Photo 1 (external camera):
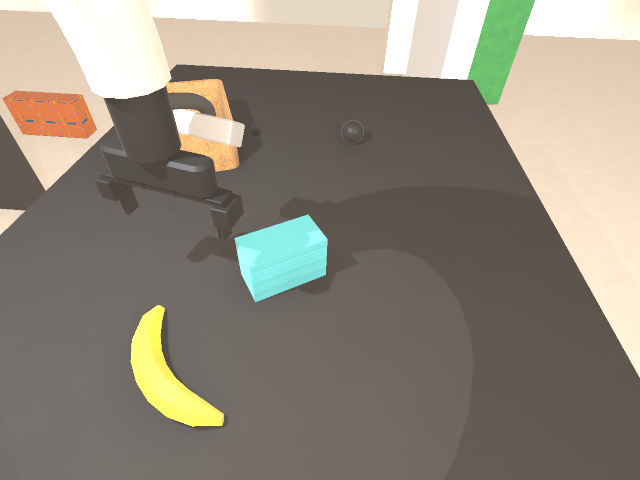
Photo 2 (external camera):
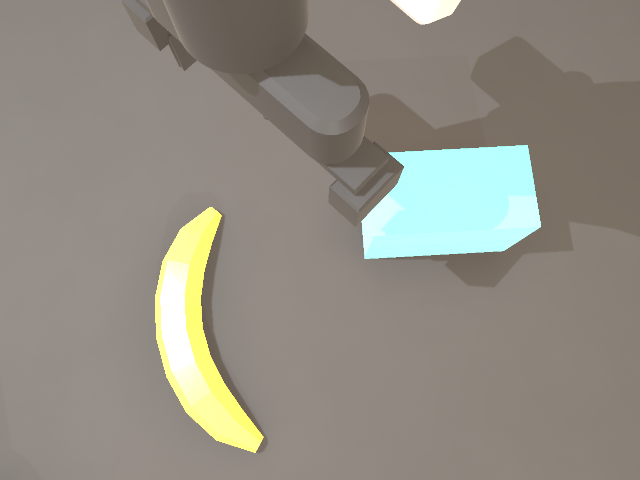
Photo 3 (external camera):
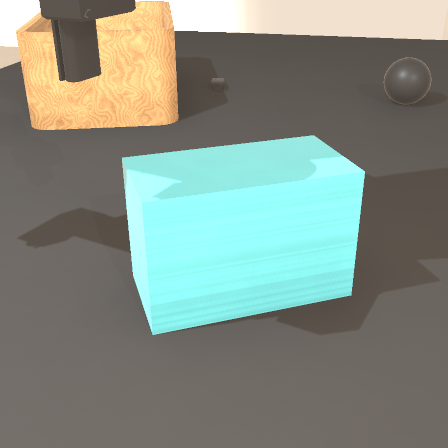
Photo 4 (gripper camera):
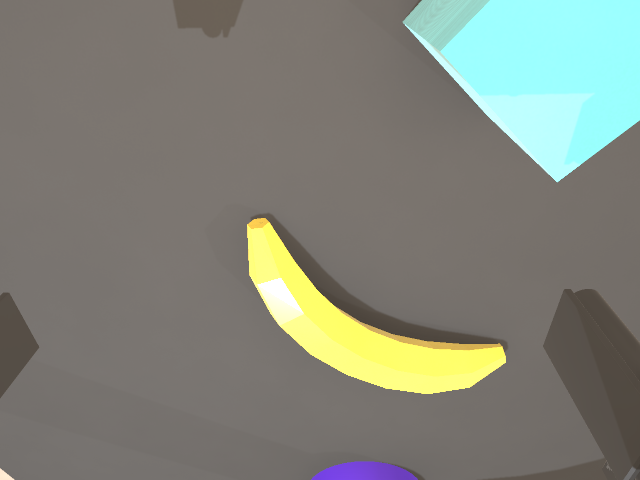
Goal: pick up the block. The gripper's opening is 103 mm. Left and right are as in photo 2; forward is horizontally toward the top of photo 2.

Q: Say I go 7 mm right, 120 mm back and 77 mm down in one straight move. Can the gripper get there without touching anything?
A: Yes
